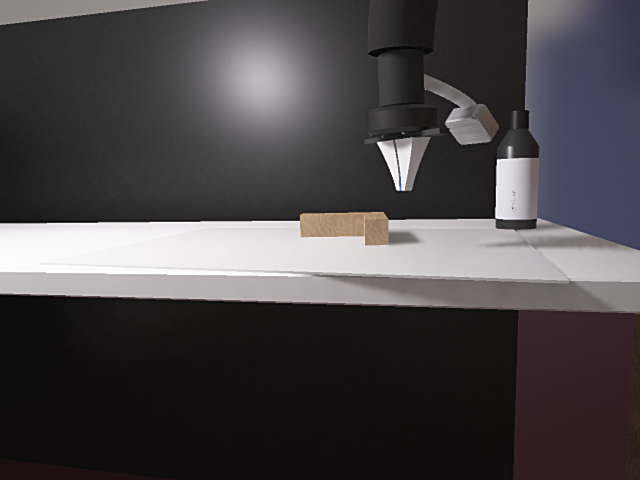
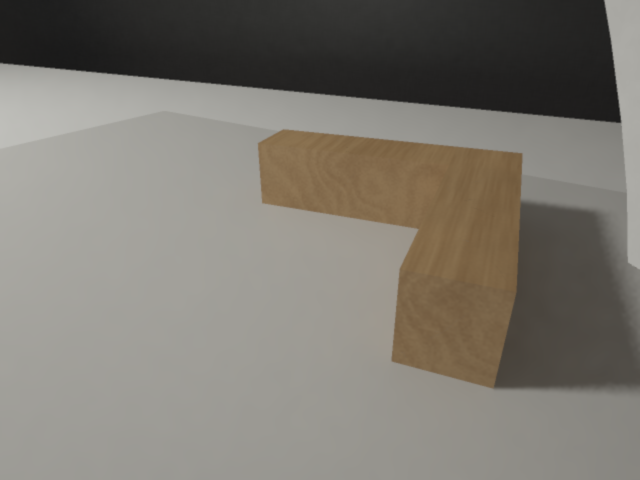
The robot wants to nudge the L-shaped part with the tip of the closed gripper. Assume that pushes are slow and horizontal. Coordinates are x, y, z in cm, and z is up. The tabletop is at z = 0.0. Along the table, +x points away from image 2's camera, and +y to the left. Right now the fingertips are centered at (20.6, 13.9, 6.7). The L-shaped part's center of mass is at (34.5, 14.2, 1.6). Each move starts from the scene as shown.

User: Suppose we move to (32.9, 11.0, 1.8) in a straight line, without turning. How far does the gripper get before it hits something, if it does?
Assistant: About 9.7 cm

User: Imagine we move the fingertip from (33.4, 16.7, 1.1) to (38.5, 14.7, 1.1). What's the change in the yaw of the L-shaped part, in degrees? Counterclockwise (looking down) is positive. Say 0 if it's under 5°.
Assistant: -22

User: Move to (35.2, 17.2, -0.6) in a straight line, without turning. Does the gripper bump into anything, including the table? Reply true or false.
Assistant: true
